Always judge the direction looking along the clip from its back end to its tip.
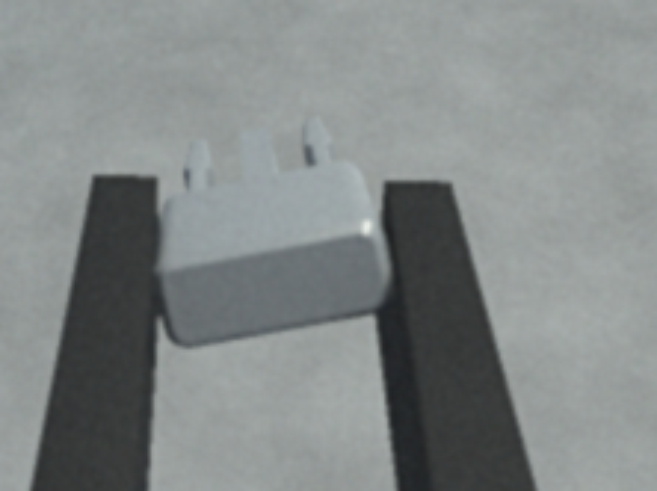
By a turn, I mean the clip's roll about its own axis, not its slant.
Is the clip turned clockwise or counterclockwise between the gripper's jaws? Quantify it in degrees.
12.9° counterclockwise
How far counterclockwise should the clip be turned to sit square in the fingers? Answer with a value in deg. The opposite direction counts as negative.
-12.9
